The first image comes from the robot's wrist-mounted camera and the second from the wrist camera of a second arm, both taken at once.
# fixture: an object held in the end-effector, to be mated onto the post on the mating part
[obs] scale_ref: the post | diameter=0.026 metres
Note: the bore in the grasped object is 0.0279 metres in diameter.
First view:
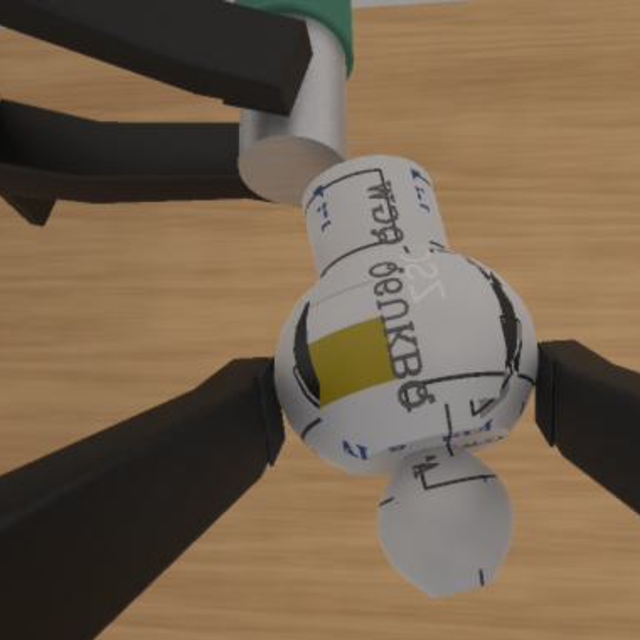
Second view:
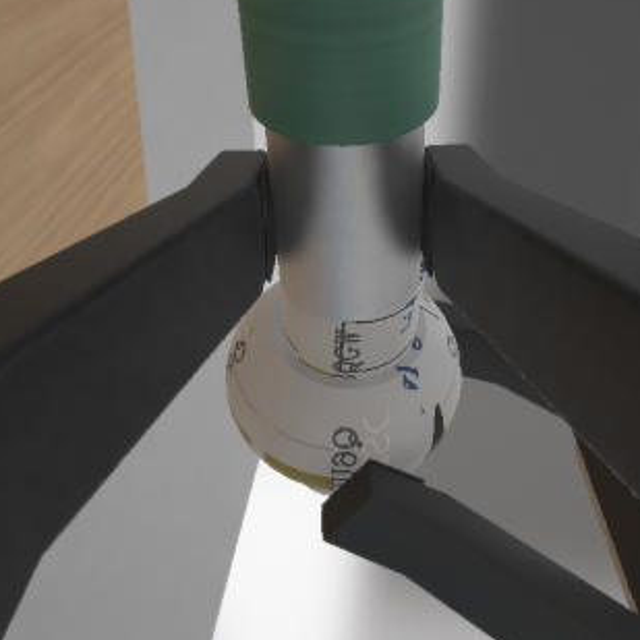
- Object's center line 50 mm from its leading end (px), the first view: (415, 395)
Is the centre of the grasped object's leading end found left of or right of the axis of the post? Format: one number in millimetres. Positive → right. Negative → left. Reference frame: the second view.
1.2
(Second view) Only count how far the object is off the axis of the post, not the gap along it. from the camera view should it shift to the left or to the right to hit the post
to the left
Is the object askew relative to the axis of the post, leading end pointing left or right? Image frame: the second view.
Right
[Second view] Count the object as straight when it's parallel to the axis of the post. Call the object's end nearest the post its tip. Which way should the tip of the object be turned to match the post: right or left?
Left
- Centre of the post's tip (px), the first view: (295, 173)
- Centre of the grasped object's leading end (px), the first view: (367, 196)
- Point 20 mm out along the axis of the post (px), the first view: (295, 245)
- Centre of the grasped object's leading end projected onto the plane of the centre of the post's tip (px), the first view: (366, 165)
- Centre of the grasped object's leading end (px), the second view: (355, 252)
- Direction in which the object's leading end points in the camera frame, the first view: [-0.24, -0.94, 0.23]
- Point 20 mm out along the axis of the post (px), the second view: (352, 350)
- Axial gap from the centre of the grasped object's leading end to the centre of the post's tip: 8.7 mm
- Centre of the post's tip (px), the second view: (349, 273)
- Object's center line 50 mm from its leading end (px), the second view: (343, 386)
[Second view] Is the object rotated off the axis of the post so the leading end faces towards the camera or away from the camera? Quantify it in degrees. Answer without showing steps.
Towards, 9°
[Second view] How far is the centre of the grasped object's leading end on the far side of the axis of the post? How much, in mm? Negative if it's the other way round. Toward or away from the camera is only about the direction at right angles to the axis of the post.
17.3
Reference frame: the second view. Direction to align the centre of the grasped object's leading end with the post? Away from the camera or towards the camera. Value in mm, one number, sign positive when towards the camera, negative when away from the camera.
17.3
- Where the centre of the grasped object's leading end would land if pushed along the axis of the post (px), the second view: (354, 218)
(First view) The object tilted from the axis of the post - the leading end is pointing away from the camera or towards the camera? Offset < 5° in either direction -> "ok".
ok
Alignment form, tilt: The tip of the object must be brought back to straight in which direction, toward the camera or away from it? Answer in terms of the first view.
The tip must be brought back 3° away from the camera.
